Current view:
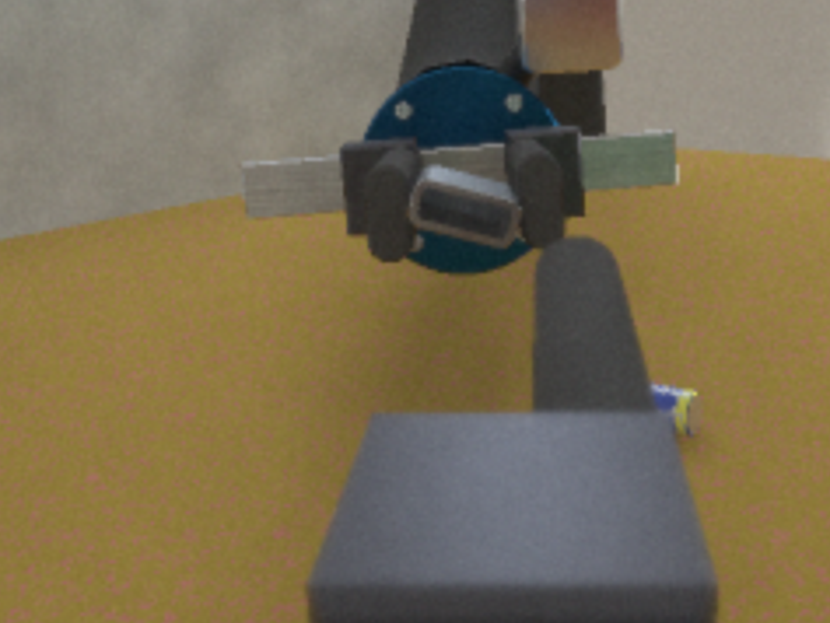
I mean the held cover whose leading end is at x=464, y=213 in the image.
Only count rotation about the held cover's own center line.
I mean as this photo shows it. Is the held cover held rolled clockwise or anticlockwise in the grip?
clockwise

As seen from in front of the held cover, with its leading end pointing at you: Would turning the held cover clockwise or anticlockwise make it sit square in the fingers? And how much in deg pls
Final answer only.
anticlockwise, 19.4 degrees

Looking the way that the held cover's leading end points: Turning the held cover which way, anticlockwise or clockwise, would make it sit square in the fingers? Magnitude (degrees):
clockwise, 19.4 degrees

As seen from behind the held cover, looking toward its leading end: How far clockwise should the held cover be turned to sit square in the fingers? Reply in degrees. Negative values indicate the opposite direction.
19.4
